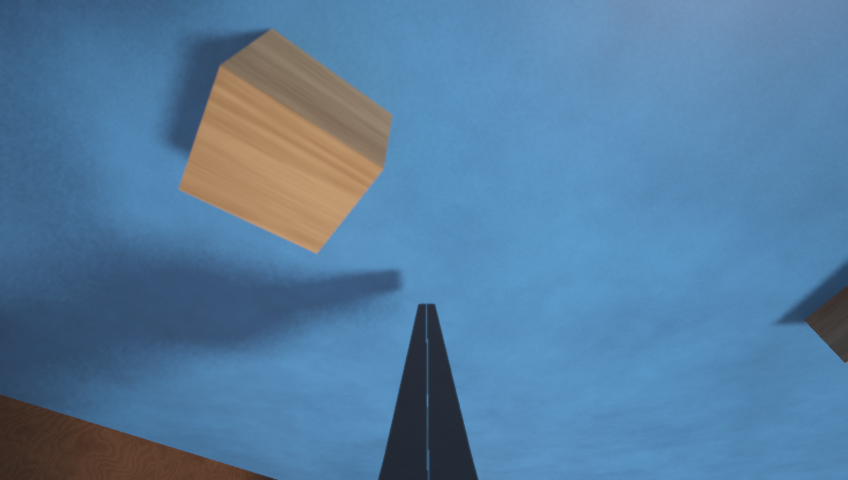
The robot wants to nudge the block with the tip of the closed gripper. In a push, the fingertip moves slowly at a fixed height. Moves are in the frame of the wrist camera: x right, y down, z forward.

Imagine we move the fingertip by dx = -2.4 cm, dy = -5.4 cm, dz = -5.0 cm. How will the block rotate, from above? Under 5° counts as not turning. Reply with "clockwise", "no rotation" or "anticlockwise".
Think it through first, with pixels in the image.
The push goes from (426, 311) to (326, 124).
In the image, it goes mostly up.
The center of mass is at (296, 148). Projected to the push's height, it's at (291, 155).
The push's line passes right of the center of mass.
Pushing up, right of the center of mass, turns it counterclockwise.
Answer: anticlockwise
